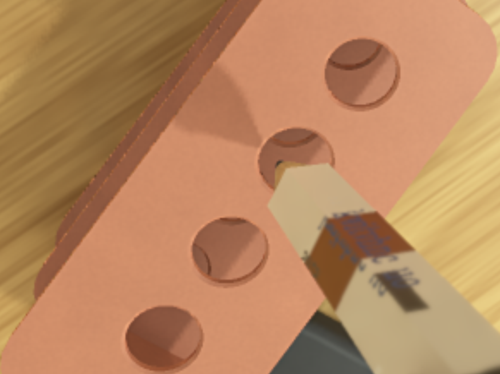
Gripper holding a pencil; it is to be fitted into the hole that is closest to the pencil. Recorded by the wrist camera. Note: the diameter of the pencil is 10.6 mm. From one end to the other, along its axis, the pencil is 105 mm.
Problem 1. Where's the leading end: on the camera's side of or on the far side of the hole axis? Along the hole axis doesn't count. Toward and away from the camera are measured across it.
Camera's side

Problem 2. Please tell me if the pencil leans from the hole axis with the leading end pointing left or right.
Left

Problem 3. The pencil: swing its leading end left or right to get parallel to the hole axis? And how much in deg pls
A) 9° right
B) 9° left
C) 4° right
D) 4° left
A

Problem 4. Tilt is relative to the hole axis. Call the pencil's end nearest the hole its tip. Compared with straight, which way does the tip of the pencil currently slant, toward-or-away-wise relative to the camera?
Away from the camera

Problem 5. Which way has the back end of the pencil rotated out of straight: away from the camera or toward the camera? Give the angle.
Toward the camera, 8°
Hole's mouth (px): [295, 162]
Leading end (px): [279, 163]
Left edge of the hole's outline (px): [257, 166]
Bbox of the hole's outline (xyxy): [257, 129, 331, 196]
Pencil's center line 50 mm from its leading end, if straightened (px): [285, 326]
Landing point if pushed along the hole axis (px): [279, 150]
